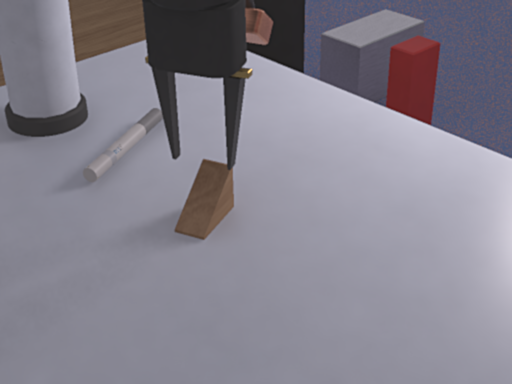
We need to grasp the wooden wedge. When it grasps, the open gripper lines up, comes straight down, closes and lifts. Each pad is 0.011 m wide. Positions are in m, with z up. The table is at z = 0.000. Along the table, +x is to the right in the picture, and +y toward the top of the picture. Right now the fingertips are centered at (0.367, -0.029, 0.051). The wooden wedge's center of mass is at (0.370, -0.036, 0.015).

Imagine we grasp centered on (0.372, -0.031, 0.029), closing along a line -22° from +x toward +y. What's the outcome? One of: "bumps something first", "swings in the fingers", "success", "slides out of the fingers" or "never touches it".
success
